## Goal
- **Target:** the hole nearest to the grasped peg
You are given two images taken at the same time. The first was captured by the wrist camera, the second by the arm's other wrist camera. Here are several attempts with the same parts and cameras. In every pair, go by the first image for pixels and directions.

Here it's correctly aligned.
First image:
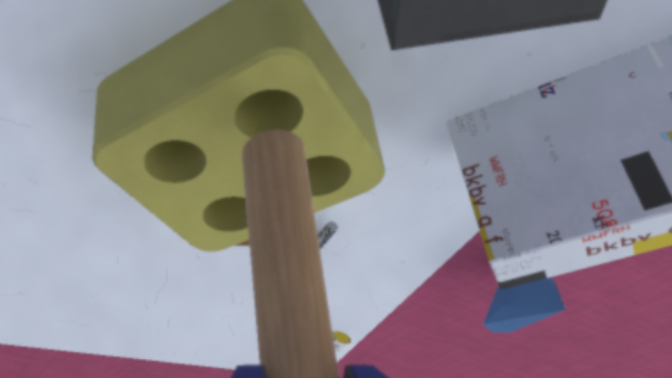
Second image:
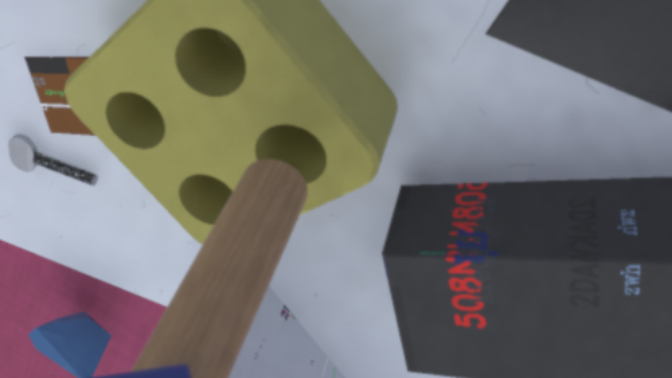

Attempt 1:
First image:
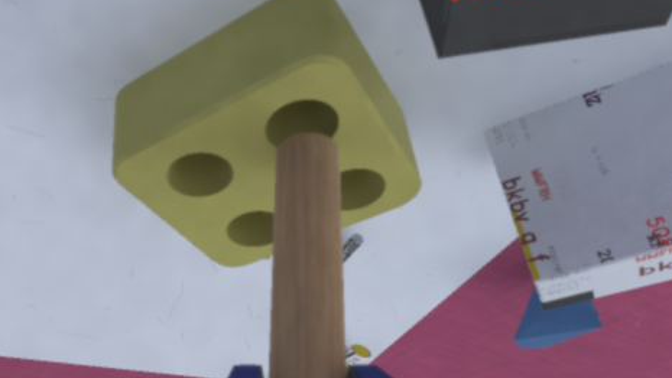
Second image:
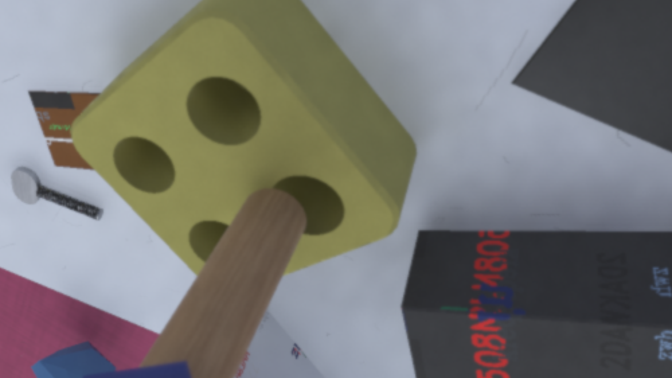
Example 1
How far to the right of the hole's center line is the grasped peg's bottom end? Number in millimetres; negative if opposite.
0.5
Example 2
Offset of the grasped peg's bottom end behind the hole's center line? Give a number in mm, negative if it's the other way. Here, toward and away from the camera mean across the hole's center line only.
8.1
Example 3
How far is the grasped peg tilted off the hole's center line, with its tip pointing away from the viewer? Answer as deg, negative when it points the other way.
2

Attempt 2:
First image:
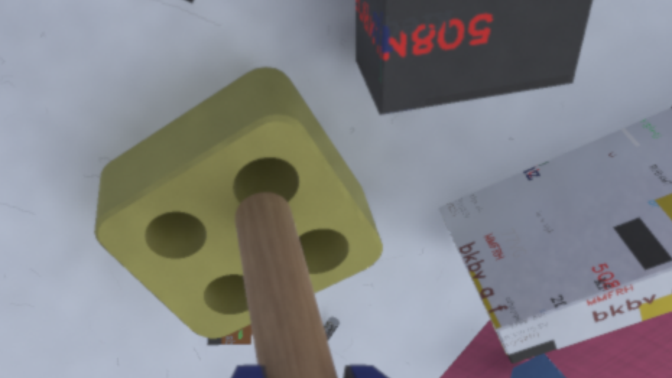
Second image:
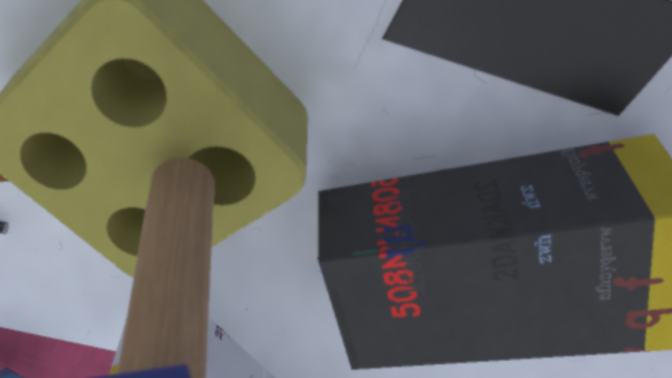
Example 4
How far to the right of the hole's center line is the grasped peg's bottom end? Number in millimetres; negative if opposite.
-2.6
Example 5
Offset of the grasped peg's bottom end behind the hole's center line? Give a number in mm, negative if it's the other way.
9.0
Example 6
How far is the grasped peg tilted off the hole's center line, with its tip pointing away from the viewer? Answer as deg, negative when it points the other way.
6

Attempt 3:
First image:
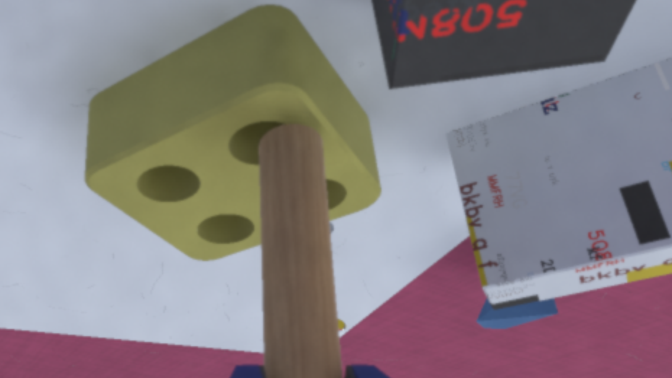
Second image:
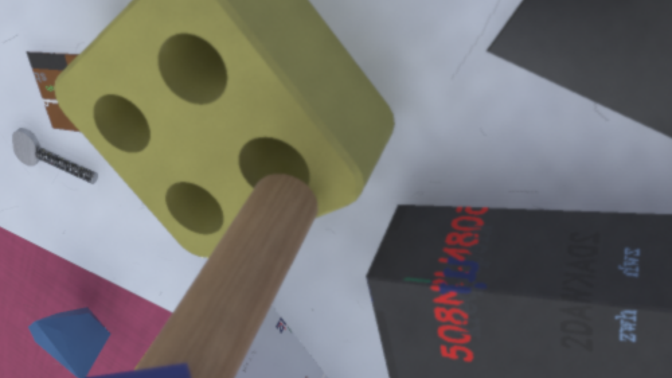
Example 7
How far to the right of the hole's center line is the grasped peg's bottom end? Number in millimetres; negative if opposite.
7.2
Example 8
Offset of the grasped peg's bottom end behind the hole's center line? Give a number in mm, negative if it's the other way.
-3.0
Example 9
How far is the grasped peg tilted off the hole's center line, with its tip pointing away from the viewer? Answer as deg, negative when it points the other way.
4

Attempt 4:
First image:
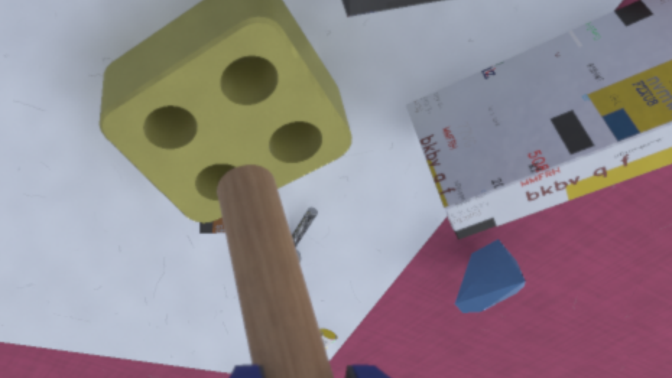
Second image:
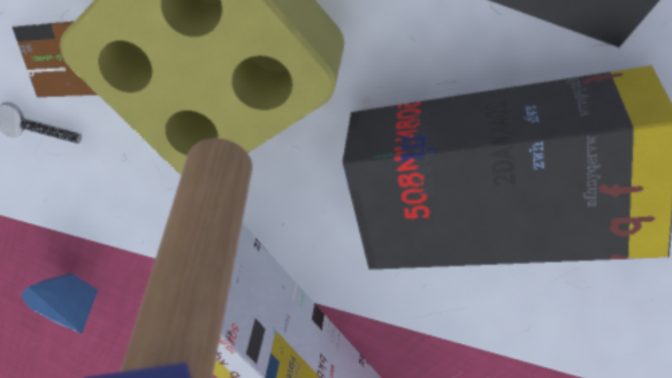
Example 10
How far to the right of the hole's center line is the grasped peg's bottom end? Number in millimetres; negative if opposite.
-5.2
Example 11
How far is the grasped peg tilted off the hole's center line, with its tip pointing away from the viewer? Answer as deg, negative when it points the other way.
3
